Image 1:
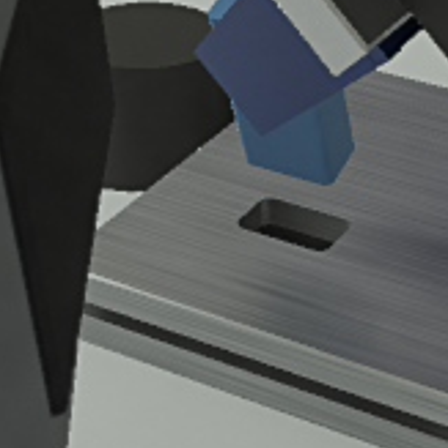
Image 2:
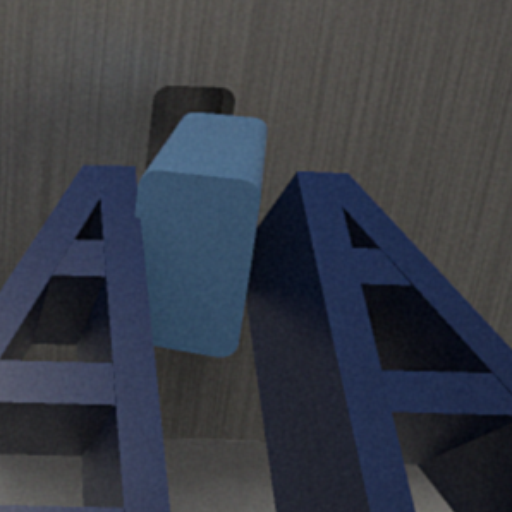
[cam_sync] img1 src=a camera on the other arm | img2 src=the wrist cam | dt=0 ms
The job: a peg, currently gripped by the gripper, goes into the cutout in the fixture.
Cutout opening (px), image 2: (188, 149)
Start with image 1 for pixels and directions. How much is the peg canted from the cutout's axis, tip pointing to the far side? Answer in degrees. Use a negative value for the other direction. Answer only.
+18
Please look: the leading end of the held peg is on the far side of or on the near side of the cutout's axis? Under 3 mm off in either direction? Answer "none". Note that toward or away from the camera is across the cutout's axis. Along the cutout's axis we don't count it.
none
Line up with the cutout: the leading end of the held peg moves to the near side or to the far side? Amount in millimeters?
Far side, 0.6 mm
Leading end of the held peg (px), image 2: (216, 181)
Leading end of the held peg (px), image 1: (300, 153)
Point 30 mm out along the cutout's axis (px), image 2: (266, 213)
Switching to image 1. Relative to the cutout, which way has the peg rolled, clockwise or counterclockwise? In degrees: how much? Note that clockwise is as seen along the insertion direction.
0°
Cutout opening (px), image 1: (294, 223)
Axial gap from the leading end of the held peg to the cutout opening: 13.6 mm
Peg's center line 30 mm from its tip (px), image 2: (191, 257)
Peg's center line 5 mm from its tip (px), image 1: (295, 131)
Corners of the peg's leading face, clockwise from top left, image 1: (271, 120), (358, 143), (330, 187), (242, 162)
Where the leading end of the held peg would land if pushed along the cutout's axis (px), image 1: (298, 225)
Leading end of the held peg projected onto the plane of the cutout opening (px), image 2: (186, 156)
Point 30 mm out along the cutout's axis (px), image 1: (297, 59)
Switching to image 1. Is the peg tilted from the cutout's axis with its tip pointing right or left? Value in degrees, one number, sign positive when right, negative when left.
+9
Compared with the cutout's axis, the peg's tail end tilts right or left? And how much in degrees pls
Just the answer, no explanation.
Left, 9°
